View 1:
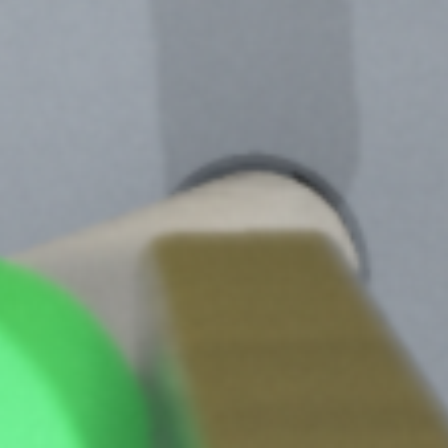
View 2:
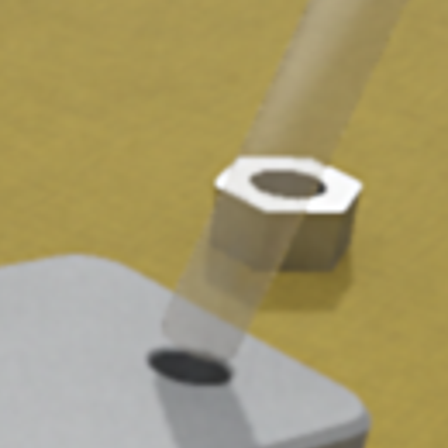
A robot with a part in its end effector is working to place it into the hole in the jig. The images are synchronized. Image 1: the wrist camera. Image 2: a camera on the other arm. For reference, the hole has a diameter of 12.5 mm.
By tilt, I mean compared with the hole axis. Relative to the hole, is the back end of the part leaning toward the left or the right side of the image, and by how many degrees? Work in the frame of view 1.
Toward the left side, 12 degrees

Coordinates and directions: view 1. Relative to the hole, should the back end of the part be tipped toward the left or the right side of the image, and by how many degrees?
Toward the right side, 12 degrees
